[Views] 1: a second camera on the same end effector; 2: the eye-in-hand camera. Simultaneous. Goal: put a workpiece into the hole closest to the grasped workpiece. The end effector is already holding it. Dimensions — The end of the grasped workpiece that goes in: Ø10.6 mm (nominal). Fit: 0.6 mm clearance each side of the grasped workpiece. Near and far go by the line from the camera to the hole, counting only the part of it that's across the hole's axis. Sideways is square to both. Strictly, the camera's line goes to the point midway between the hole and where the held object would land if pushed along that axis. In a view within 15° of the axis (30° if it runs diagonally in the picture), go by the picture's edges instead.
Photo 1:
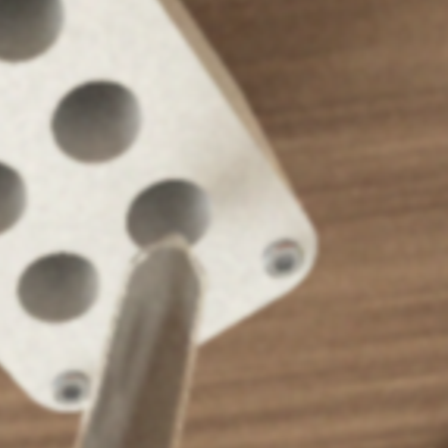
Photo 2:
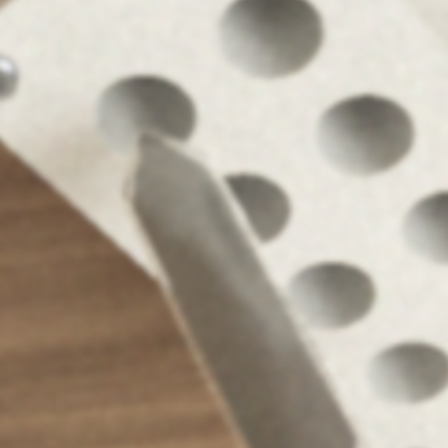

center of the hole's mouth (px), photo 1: [169, 217]
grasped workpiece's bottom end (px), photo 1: [174, 241]
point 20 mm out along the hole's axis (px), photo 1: [200, 301]
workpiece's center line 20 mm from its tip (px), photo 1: [153, 329]
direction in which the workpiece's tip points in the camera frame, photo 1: [0.26, -0.60, 0.76]
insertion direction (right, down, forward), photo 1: [-0.05, -0.60, 0.80]
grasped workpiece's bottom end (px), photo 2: [144, 138]
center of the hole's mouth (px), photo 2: [144, 117]
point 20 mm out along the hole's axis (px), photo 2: [142, 236]
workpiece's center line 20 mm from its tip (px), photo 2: [202, 249]
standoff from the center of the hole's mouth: 4.7 mm
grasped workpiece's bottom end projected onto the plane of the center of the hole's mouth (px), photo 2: [145, 112]
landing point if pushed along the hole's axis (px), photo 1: [167, 223]
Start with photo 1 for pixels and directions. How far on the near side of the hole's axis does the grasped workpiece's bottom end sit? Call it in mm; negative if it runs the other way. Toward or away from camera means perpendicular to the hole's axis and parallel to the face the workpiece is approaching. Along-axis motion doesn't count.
-0.7
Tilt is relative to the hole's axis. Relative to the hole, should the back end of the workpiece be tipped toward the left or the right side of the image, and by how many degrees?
Toward the right side, 17 degrees
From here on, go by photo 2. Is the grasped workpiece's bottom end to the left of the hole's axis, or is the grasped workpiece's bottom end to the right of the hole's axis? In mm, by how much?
0.0 mm
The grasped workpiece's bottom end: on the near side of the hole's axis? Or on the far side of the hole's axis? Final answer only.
near side
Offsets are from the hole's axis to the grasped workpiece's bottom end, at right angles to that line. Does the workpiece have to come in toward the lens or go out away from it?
out
